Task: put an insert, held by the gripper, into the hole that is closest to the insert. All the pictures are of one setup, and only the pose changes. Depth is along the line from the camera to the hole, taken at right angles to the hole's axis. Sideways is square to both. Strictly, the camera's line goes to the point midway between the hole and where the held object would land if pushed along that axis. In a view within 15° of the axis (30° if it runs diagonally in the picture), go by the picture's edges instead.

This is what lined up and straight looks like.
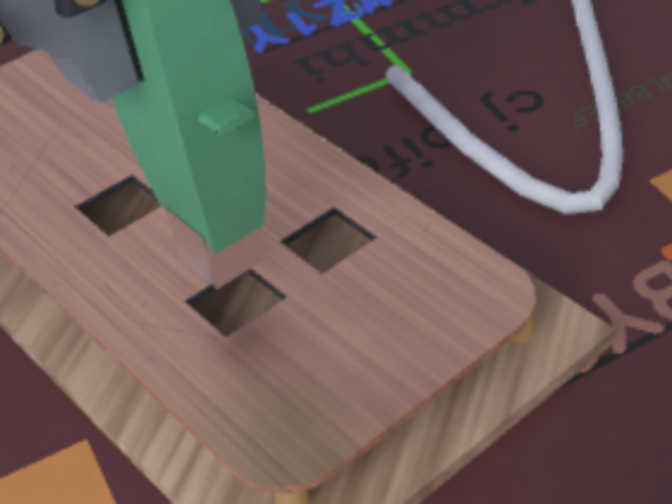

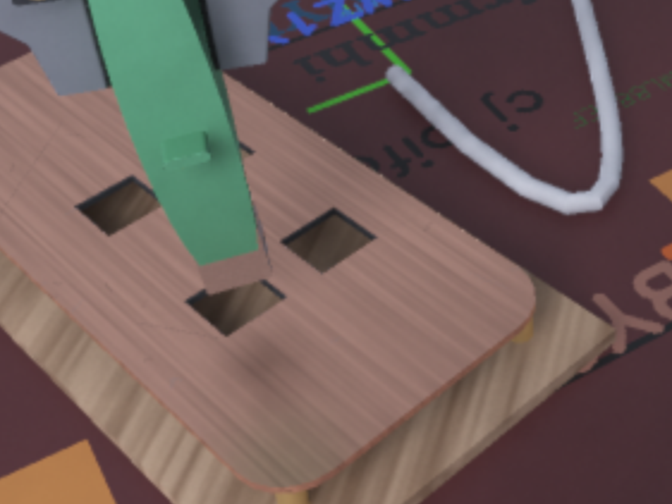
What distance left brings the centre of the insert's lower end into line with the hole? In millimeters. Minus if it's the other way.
1.8
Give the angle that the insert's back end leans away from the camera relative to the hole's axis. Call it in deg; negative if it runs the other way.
-3
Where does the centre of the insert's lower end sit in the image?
x=237, y=264
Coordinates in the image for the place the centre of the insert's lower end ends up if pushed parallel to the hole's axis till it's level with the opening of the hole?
x=250, y=315
